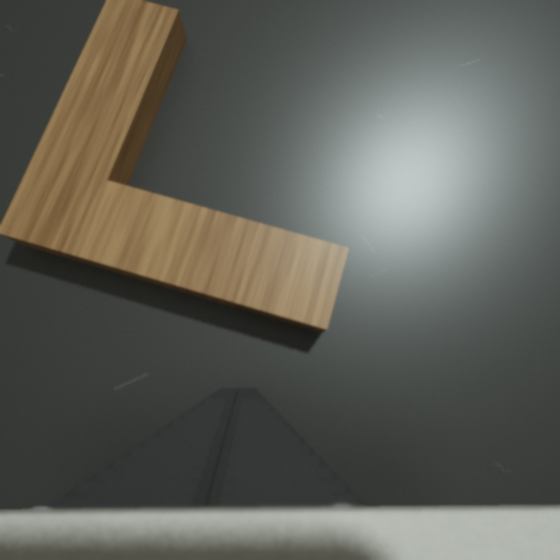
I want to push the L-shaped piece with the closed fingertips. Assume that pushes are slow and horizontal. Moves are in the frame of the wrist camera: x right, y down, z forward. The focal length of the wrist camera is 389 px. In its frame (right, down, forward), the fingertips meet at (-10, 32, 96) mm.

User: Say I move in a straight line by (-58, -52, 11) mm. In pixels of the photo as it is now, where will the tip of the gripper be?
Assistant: (33, 207)

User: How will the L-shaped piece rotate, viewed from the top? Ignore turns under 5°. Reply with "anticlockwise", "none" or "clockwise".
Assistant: clockwise

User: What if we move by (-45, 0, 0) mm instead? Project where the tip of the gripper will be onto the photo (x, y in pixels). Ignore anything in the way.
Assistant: (59, 407)
